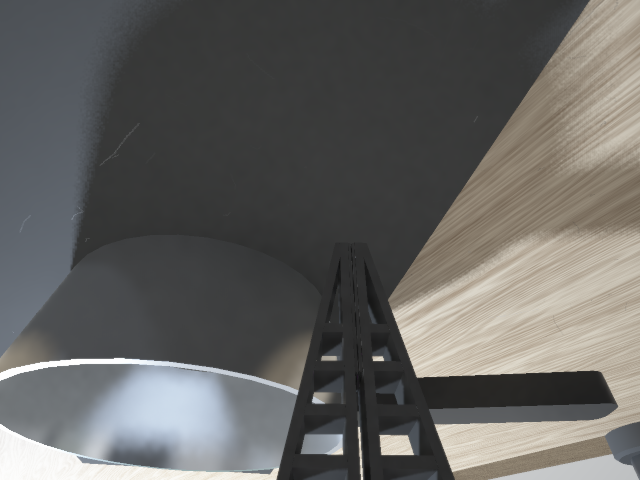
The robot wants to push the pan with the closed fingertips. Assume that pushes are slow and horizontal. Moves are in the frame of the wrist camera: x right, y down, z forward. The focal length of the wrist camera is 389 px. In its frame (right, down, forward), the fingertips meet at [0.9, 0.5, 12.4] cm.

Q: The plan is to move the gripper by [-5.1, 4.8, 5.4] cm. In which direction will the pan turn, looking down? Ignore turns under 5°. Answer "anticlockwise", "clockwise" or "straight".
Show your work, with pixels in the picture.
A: The push goes from [349, 256] to [228, 356].
In the picture, it goes mostly left.
The center of mass is at [207, 354]. Projected to the push's height, it's at [202, 380].
The push's line passes through the center of mass.
Pushing left, through the center of mass, slides it with almost no turn.
Answer: straight
